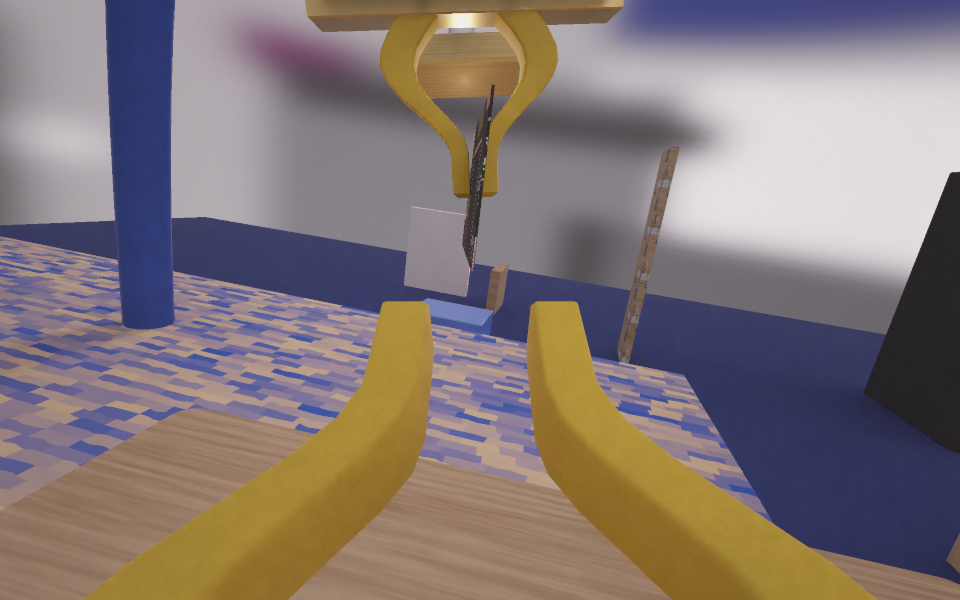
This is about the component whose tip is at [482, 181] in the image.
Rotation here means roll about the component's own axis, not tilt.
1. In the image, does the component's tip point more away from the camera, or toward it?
Toward
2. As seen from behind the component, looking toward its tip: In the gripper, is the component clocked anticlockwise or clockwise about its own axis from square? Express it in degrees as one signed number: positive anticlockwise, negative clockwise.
10
